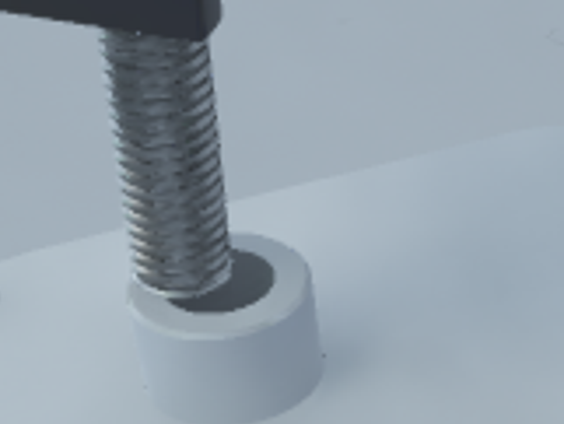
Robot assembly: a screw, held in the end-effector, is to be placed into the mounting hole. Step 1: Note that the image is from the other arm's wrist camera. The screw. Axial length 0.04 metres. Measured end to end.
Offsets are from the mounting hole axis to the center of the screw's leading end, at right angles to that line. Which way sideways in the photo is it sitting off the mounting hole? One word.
left

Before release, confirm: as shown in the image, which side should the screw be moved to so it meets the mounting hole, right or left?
Right

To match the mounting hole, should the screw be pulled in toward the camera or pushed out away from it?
Pulled in

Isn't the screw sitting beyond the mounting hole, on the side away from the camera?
Yes

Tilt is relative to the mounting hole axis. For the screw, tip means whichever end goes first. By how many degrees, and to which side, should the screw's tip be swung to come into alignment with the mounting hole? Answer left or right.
3 degrees, right

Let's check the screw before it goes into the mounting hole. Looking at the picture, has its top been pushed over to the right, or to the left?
Right

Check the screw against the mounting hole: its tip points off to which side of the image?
Left
